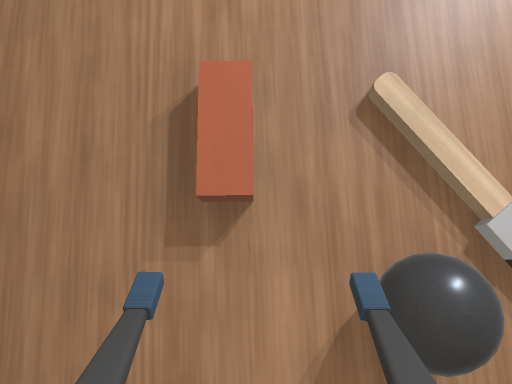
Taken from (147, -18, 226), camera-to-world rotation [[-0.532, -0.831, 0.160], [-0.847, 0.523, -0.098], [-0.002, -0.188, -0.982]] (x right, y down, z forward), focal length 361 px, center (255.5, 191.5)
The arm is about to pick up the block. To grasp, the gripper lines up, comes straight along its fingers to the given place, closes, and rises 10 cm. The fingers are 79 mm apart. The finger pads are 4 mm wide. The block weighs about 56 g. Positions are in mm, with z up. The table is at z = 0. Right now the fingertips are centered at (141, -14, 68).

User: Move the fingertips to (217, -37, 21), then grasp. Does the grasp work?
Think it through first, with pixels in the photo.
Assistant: Open fingertips: (154, 141) and (287, 141)
Their height above the table: 21 mm
Way in: clear.
The fingers overlap it by 4 mm from their tips.
Width at the pads: 32 mm
Once gripped, the pads press on it head-on.
Weight: about 56 g
Center of mass: (226, 132)
The pads can hold that.
Answer: Yes

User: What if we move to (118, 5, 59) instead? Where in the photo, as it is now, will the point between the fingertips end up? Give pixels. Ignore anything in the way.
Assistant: (248, 344)

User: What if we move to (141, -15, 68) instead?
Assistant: (257, 275)
